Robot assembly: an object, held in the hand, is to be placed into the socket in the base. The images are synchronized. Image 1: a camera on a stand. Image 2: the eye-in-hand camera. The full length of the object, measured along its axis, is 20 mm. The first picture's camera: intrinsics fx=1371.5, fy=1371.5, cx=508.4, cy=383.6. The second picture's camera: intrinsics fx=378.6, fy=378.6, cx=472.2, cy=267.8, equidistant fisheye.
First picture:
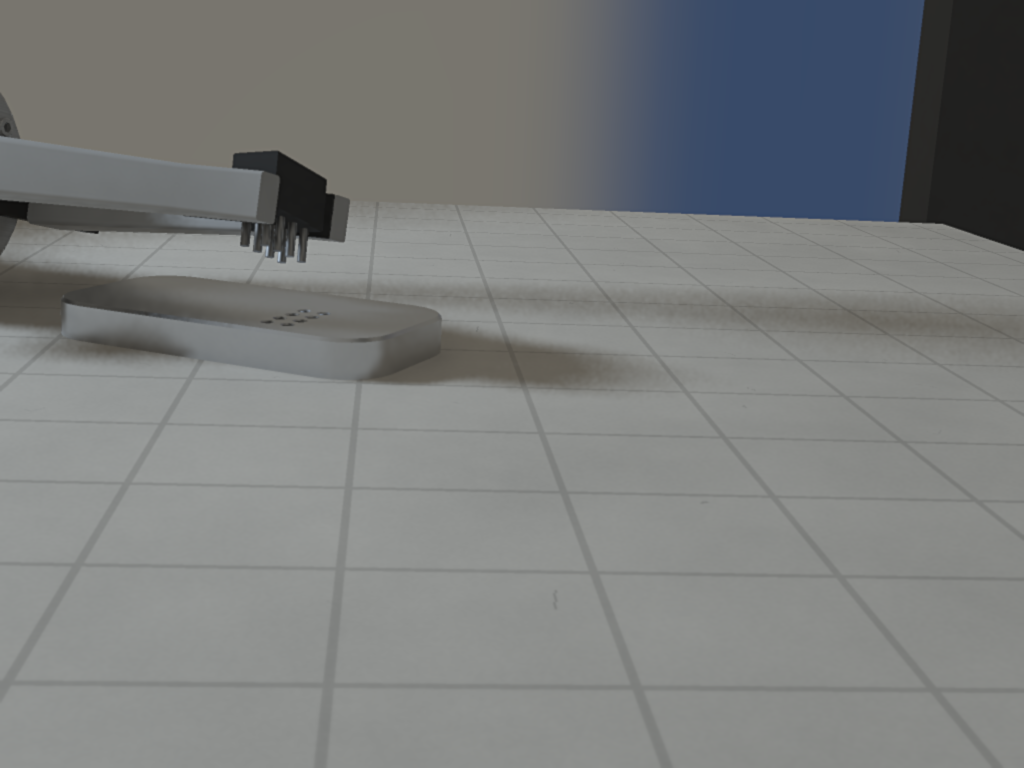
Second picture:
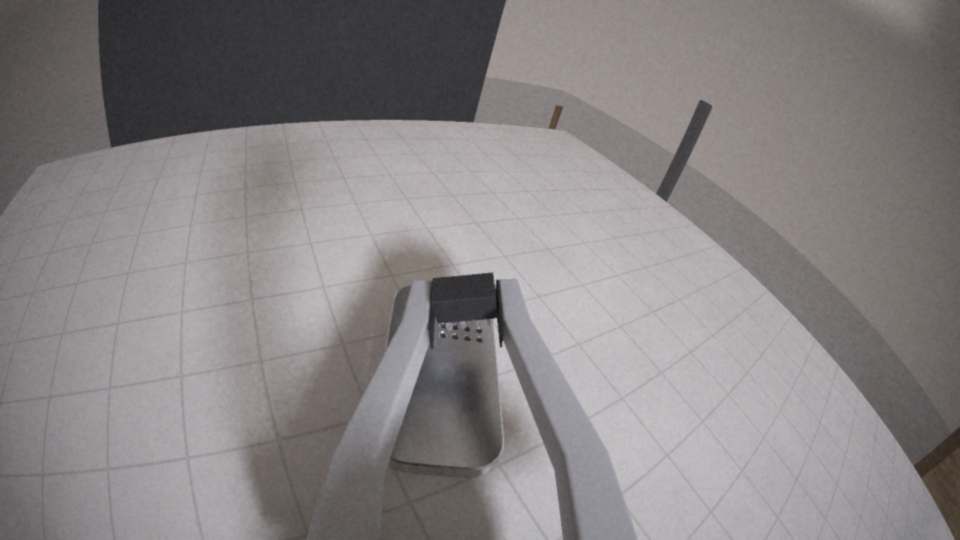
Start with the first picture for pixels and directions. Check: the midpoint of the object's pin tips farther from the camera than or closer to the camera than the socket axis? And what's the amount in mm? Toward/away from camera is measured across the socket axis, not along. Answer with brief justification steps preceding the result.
The first picture: leading end at (273, 254), socket at (296, 317)
The second picture: leading end at (470, 321), socket at (461, 332)
Let g be the gap along the axis, d the offset away from the first picture's camera, and s the offset to the right in the first picture
s ≈ -5.0 mm
In the first picture it looks 13.8 mm out along the axis: 0.98 g + 0.2 d = 13.8
In the second picture it looks 1.8 mm across the axis (right is positive): -0.7 d - 0.72 s = 1.8
Solving: g = 13.6 mm, d = 2.6 mm
Answer: Farther, 2.6 mm
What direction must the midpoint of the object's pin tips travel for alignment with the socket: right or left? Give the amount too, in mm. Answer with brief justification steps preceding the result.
Leading end at (273, 254), socket at (296, 317)
Gap along the axis ≈ 13.5 mm
Pushed straight in, it lands at (273, 314)
Its miss has a component of 23.0 px left
Scale that way ≈ 4.58 px/mm
Offset = 23.0 / 4.58 = 5.0 mm
Answer: Right, 5.0 mm
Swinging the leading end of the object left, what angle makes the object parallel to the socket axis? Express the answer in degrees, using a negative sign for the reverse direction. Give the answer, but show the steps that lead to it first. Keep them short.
Leading end at (273, 254)
20 mm back along its center line: (281, 166)
If it were straight, that would be at (274, 162)
The difference has a component of 7.2 px right
At about 4.64 px/mm, that's 7.2 / 4.64 = 1.6 mm
Its top leans asin(1.6 / 20) = 5° that way, so its leading end points left
Answer: -5
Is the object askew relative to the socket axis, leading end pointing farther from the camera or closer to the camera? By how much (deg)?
Closer, 21°
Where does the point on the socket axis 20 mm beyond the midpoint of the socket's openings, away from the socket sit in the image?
(297, 227)
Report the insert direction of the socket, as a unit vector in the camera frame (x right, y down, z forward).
[-0.05, 0.97, 0.24]
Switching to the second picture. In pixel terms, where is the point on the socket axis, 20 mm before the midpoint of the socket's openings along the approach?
(472, 298)
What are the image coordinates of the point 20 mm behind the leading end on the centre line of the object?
(462, 286)
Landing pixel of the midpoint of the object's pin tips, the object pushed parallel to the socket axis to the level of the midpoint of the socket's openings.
(462, 343)
